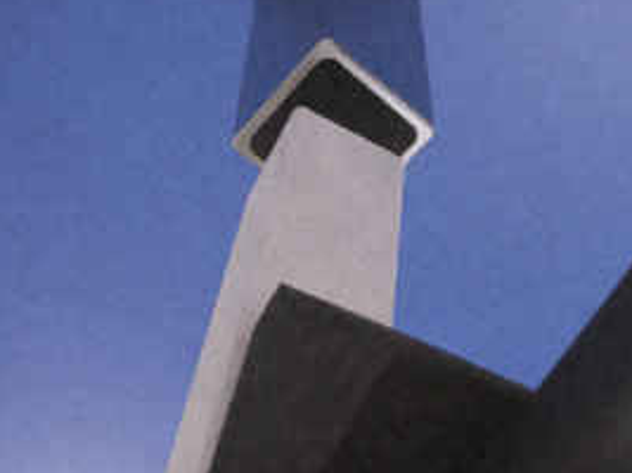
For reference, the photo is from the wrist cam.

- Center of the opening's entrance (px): (333, 139)
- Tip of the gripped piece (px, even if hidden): (324, 181)
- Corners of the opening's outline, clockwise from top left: (327, 51), (423, 134), (338, 220), (243, 145)
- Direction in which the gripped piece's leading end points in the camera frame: [0.10, -0.59, 0.80]
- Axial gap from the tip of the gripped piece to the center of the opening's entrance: 8.3 mm
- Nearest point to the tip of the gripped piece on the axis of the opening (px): (332, 170)
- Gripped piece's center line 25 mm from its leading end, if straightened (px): (321, 292)
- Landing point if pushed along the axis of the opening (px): (325, 150)
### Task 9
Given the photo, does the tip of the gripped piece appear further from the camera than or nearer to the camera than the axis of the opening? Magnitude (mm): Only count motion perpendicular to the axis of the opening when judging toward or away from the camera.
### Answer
Further, 1.4 mm
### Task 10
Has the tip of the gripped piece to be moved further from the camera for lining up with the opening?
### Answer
No
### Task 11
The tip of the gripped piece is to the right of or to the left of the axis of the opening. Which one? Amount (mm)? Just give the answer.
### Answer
Left, 0.9 mm
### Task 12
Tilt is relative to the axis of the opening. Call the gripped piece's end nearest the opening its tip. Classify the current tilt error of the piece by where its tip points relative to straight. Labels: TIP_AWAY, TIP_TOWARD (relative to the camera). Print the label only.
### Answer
TIP_AWAY
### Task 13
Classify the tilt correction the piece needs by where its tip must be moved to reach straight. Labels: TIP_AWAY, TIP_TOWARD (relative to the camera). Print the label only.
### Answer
TIP_TOWARD
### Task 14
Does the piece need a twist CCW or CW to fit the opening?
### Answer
It needs a 14° twist CW.
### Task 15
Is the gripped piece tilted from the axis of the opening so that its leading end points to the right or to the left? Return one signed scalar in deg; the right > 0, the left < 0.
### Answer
+4
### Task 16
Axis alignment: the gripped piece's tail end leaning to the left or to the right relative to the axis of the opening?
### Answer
Left
